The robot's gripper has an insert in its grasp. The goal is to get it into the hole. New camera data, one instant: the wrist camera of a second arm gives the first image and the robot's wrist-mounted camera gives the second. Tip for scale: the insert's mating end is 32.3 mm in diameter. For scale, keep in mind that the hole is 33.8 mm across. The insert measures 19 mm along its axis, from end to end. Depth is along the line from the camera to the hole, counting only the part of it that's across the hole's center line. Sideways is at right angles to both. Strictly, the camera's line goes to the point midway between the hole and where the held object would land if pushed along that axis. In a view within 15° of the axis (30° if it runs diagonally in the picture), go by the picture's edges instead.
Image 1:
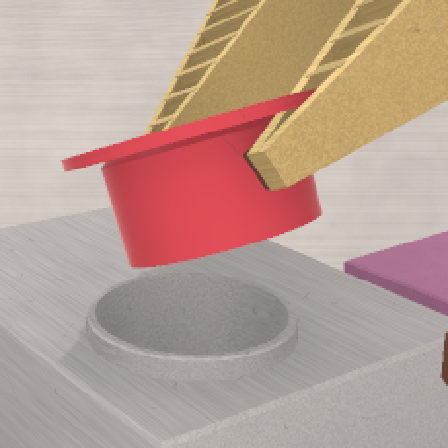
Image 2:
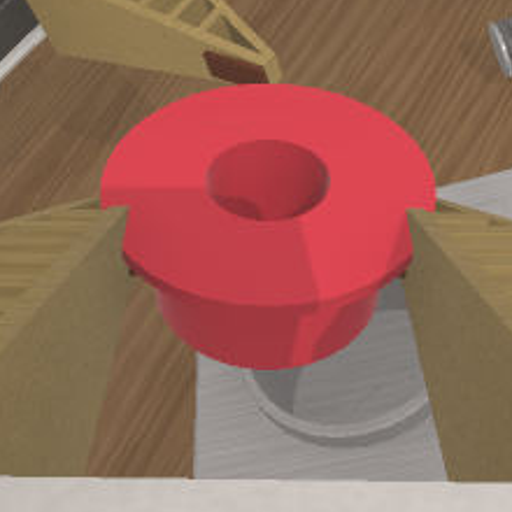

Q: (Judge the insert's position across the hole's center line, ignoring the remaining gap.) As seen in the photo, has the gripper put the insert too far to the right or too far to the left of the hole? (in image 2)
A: It has put it too far to the left.
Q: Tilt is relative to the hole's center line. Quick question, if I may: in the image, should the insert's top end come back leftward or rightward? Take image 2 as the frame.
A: It should come back 21° leftward.
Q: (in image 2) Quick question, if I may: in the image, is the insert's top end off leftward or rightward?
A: It is off 21° rightward.
